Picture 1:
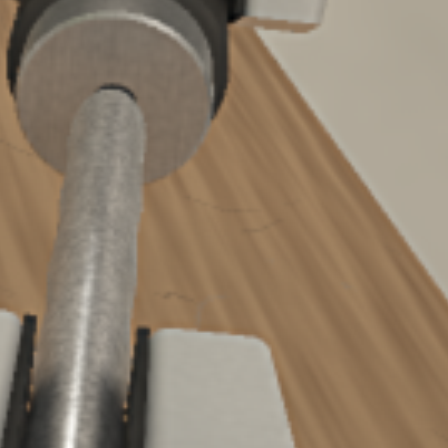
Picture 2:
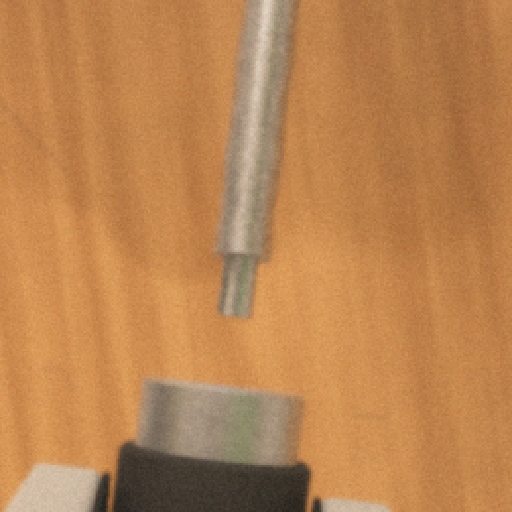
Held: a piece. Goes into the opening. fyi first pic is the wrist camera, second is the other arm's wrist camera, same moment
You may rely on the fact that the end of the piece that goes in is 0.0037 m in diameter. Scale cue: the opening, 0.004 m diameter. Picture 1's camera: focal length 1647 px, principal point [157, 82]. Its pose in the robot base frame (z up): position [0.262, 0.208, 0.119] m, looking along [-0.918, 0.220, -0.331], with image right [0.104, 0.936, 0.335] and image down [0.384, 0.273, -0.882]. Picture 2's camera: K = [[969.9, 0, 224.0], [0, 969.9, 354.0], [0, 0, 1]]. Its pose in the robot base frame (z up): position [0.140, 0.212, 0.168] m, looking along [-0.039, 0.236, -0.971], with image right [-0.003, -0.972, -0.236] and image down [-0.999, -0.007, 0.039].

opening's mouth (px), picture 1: [113, 104]
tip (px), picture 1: [111, 108]
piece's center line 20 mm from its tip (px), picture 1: [97, 231]
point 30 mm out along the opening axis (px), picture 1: [92, 291]
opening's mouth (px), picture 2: [224, 386]
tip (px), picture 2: [234, 316]
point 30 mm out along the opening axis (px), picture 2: [258, 102]
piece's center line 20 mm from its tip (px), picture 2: [257, 121]
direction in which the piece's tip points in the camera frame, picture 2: [-0.12, 0.99, -0.02]
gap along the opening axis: 7.2 mm
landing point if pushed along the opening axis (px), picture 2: [225, 387]
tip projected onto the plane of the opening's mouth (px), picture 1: [115, 71]
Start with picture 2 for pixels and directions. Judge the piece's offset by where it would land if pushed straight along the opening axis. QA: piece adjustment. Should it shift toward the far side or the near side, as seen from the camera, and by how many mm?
Far side, 3.2 mm
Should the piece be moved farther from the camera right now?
Yes
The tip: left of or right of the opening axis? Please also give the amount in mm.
0.2 mm right
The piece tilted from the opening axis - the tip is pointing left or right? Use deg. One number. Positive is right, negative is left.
0
